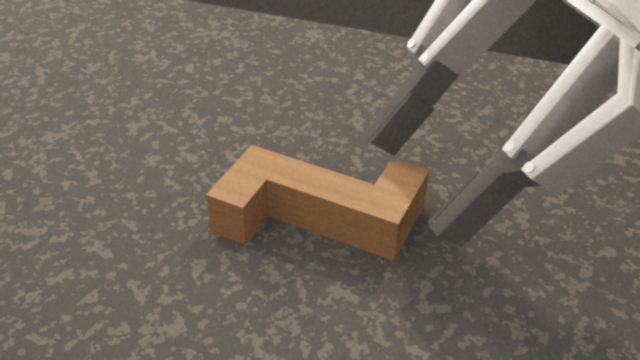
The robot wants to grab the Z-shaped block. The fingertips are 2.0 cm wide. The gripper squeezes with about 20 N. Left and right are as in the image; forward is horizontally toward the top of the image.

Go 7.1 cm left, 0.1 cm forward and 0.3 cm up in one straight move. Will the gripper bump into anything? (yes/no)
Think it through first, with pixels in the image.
Path of the gripper's tip: (409, 186) to (270, 179)
Height above the table: 2.4 cm to 2.7 cm
After 2.1 cm, a finger hits the Z-shaped block at (398, 223).
Answer: yes
